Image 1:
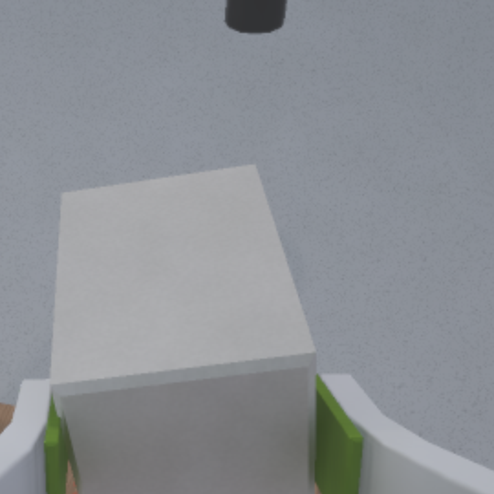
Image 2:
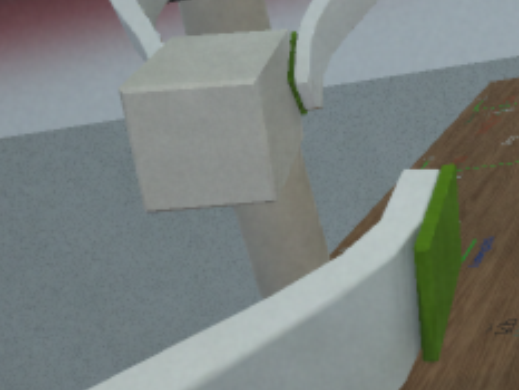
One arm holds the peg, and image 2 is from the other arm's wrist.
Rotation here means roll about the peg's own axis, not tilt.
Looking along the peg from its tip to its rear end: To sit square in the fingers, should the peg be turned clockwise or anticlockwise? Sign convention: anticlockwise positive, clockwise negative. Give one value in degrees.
8
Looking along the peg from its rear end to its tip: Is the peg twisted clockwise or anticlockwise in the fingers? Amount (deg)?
8° anticlockwise
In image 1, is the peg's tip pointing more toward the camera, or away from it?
away
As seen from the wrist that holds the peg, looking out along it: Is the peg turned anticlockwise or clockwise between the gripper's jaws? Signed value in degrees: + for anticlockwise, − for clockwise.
8
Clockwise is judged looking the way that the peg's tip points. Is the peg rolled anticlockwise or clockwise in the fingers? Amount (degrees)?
8° anticlockwise
